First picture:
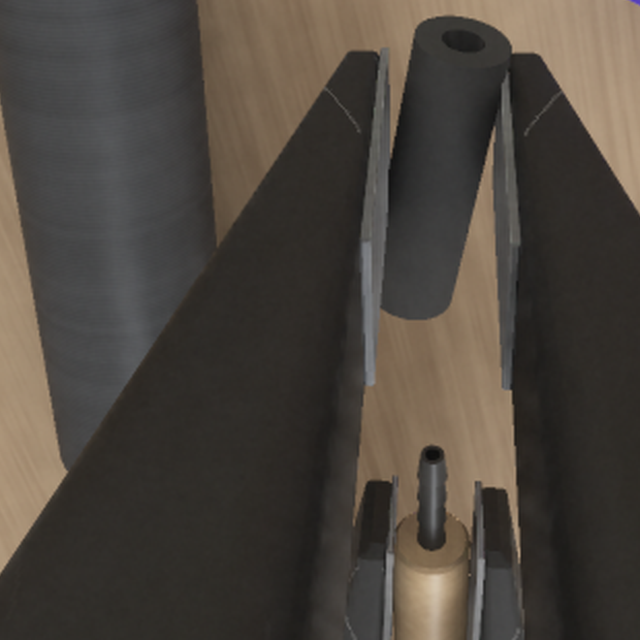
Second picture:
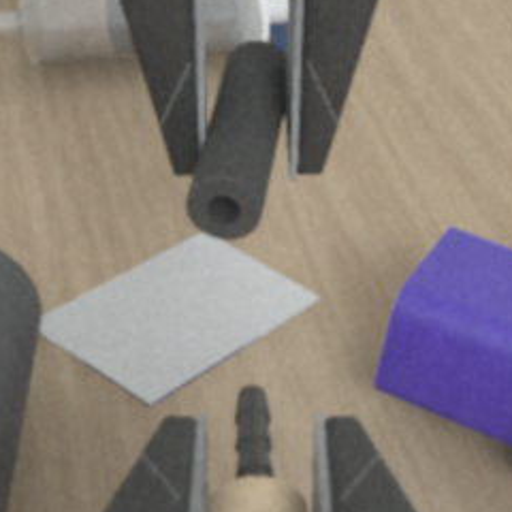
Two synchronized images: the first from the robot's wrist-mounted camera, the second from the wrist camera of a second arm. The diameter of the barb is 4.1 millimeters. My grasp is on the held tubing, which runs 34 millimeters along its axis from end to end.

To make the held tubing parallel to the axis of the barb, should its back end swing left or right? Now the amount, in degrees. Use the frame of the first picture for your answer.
Left, 9°
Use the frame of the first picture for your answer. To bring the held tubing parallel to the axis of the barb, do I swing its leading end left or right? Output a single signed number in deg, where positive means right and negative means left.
9
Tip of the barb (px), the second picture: (251, 394)
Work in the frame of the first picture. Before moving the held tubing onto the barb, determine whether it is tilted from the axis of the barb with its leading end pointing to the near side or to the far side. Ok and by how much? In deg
Far side, 1°
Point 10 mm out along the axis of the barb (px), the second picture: (249, 336)
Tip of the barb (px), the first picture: (432, 454)
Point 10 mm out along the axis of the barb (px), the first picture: (433, 400)
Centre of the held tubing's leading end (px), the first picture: (409, 291)
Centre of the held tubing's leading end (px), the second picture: (223, 210)
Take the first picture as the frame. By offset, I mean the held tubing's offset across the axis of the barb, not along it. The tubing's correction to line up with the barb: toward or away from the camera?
Away
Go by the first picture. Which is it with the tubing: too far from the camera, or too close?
Too close to the camera, 3.1 mm.
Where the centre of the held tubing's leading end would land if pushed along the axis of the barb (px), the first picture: (409, 473)
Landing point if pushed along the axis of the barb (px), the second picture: (225, 374)
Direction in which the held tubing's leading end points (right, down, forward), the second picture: [-0.14, 0.73, -0.66]
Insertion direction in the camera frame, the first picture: [0.01, 0.86, 0.51]
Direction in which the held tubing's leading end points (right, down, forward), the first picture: [-0.15, 0.84, 0.53]
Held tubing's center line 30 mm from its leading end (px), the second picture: (254, 87)
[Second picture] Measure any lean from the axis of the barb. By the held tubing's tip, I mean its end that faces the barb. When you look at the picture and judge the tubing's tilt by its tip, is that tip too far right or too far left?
The tip is too far left.
